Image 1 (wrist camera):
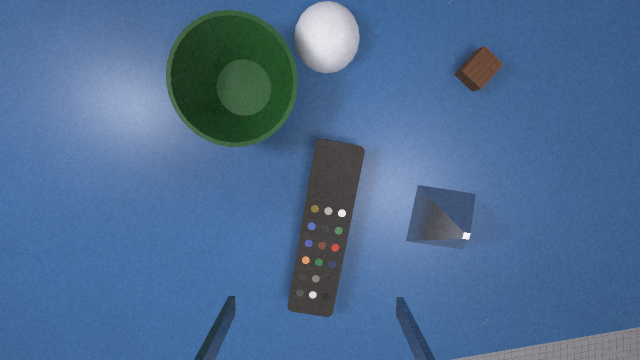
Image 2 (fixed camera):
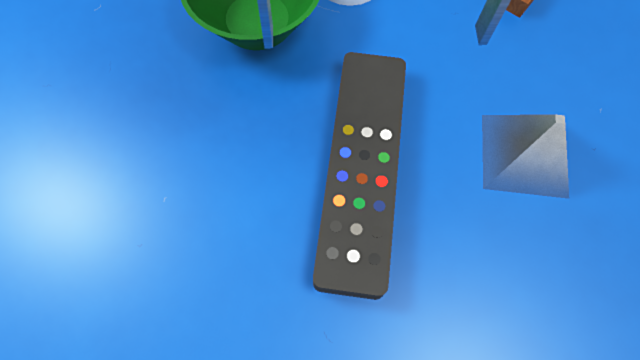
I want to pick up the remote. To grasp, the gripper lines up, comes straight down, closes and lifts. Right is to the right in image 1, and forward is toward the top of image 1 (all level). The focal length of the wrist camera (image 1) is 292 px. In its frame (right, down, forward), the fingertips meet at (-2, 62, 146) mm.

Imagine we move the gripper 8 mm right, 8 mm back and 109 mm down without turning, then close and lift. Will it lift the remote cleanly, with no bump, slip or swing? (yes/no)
no

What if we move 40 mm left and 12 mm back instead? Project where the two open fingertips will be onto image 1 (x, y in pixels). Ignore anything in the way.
(157, 327) and (315, 327)

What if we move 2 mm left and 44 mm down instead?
(251, 265) and (375, 265)

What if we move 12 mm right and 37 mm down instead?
(270, 269) and (398, 270)

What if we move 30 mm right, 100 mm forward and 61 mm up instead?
(271, 68) and (603, 73)

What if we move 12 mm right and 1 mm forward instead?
(259, 302) and (419, 303)

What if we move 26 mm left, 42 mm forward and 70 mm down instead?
(224, 192) and (336, 193)

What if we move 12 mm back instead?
(236, 325) and (394, 326)

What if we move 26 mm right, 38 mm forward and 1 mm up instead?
(285, 232) and (453, 233)
